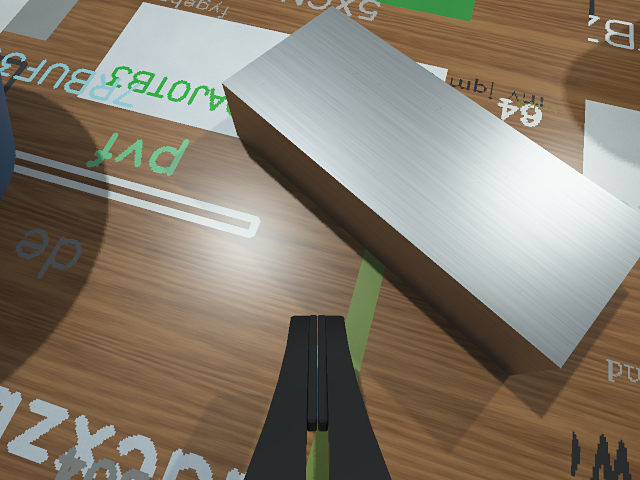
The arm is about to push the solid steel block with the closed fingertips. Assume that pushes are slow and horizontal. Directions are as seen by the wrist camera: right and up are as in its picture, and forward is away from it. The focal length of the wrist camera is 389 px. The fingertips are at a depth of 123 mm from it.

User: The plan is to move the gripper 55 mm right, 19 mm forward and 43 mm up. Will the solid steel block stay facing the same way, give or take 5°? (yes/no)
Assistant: no

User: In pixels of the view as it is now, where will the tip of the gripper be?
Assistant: (468, 189)
